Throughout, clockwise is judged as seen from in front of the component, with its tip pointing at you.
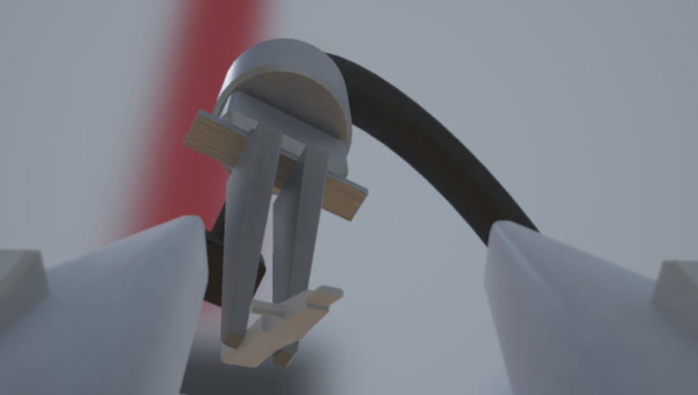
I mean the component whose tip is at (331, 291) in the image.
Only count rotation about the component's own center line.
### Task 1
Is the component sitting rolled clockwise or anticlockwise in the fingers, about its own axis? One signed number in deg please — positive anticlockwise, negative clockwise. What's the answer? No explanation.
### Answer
11.4

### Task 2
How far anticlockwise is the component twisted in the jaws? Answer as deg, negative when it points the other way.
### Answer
11.4
